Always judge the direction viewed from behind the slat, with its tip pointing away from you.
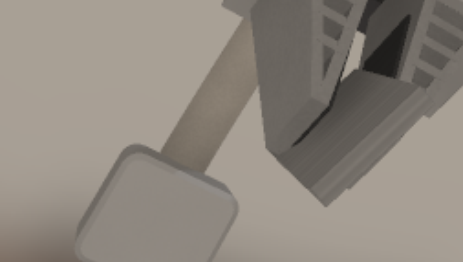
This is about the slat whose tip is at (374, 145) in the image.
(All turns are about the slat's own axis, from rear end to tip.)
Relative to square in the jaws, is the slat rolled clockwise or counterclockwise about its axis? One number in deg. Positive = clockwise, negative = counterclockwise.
-20

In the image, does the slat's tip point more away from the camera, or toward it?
toward
